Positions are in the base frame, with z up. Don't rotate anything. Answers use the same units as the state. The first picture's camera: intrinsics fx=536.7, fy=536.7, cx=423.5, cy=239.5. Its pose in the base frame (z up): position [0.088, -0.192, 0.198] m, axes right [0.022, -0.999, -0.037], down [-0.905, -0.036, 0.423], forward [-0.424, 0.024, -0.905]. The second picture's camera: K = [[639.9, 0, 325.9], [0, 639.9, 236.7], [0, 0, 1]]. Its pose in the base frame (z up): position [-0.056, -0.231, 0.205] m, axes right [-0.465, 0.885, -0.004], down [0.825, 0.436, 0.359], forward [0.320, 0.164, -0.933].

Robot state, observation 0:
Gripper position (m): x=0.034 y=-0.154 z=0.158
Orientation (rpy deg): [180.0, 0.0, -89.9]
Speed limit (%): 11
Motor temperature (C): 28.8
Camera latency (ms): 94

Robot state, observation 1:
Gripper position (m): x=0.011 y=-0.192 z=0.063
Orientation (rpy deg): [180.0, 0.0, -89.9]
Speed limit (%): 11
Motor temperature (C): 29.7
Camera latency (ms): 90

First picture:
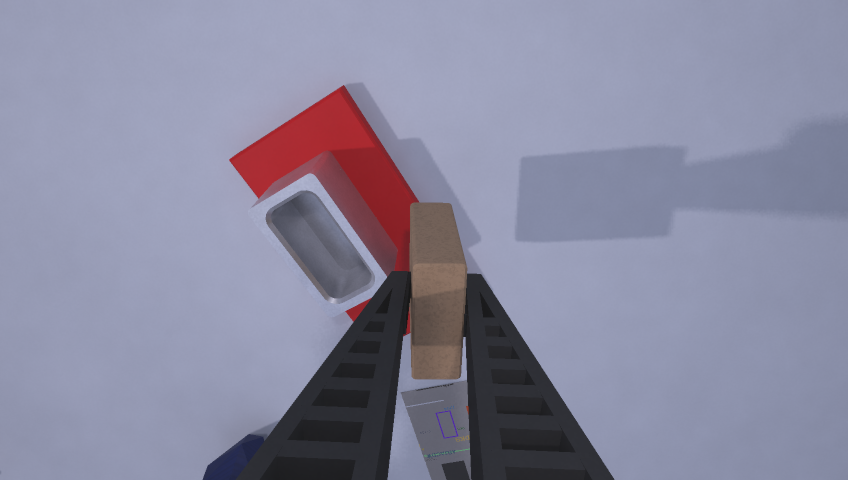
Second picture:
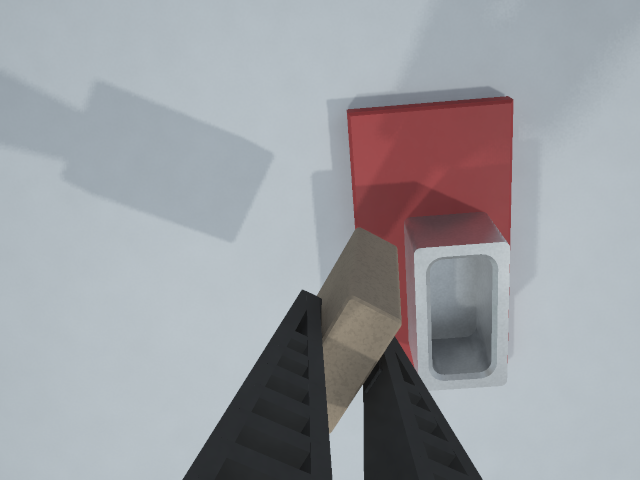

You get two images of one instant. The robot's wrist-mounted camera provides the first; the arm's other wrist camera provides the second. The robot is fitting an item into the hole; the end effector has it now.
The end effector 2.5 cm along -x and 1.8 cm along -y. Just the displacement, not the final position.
x=-0.025 y=-0.018 z=0.000
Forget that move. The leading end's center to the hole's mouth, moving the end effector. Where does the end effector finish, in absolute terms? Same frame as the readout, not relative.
x=0.007 y=-0.155 z=0.058
